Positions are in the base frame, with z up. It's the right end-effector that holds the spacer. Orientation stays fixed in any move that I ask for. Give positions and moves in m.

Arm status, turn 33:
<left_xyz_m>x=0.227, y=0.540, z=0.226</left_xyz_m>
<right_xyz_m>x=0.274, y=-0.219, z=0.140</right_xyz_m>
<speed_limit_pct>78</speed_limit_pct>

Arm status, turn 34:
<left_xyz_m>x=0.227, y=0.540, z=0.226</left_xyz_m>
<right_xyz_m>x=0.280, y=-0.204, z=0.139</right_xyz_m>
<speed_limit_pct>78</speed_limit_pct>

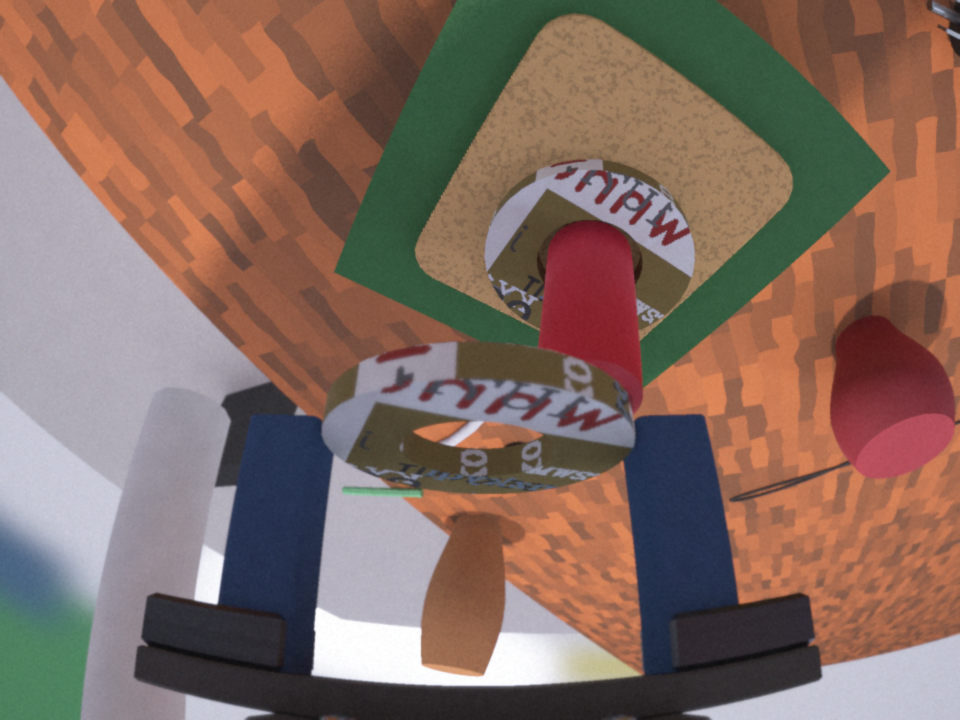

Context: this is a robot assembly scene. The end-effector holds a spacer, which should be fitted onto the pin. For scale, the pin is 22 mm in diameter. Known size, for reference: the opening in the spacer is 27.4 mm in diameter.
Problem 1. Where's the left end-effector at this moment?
x=0.227, y=0.540, z=0.226
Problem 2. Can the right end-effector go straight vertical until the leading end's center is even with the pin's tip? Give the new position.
x=0.280, y=-0.204, z=0.129
